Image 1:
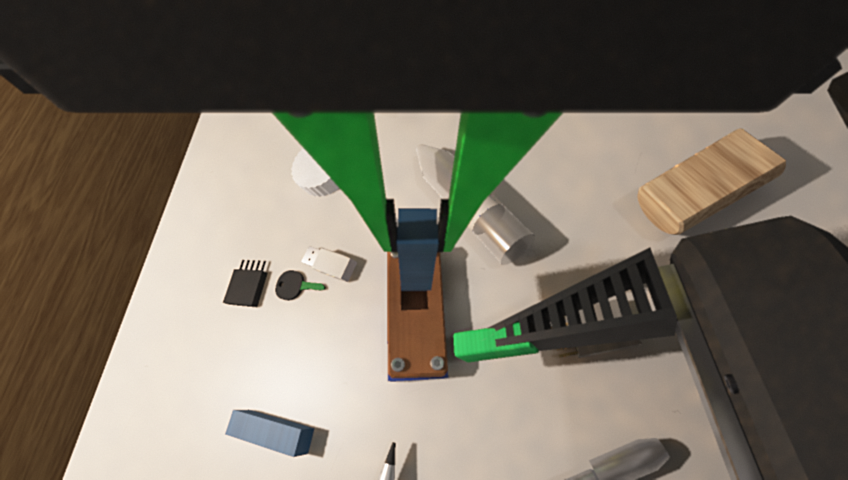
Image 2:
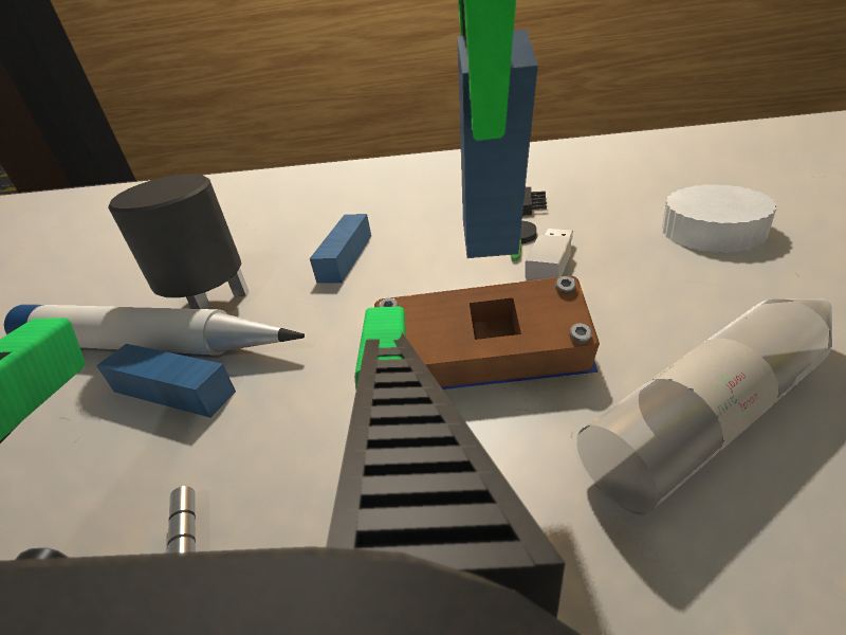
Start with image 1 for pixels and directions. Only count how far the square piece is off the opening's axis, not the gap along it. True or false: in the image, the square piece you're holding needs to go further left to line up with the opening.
True
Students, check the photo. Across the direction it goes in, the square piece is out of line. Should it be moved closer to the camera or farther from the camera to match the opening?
Farther
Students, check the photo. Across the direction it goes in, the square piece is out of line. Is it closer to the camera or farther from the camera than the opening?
Closer
